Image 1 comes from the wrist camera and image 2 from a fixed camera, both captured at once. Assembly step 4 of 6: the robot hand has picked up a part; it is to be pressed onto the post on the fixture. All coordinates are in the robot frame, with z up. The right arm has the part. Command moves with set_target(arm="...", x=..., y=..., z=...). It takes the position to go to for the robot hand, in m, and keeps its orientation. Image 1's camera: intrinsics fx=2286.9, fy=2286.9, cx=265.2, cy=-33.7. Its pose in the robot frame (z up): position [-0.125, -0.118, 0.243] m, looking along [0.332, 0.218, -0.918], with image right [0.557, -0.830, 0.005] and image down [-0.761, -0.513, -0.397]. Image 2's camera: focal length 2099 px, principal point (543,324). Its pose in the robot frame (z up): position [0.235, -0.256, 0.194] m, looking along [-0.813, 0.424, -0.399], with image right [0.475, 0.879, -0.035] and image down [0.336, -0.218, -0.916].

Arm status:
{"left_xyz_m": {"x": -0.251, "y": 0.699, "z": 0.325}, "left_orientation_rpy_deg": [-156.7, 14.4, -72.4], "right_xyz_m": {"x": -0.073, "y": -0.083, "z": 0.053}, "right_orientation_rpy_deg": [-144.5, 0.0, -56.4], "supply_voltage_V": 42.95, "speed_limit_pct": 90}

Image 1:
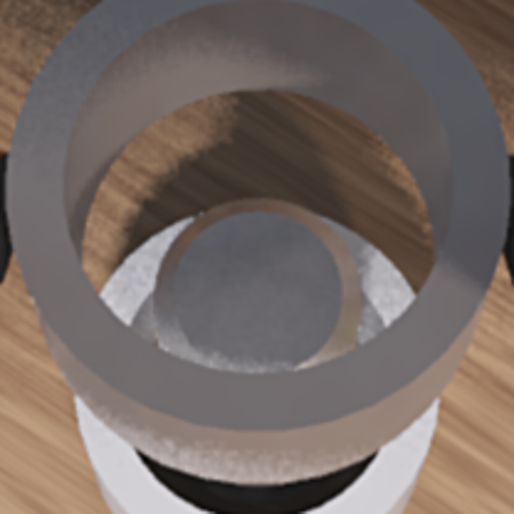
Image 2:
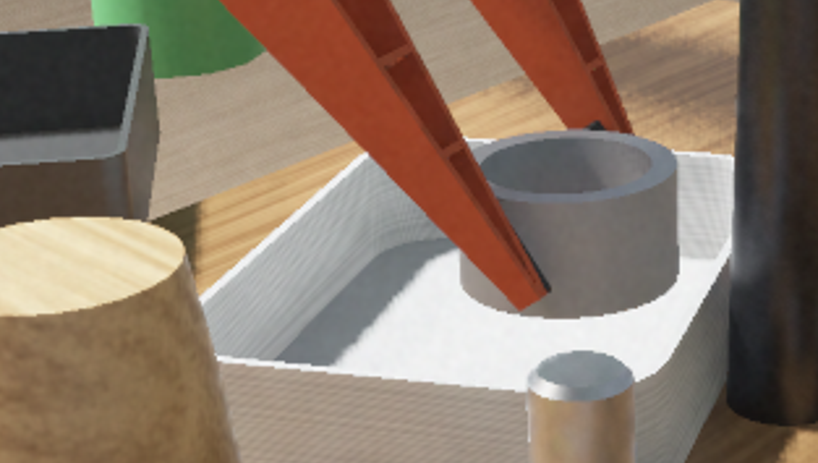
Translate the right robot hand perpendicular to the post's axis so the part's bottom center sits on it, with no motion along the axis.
set_target(arm="right", x=-0.072, y=-0.082, z=0.053)
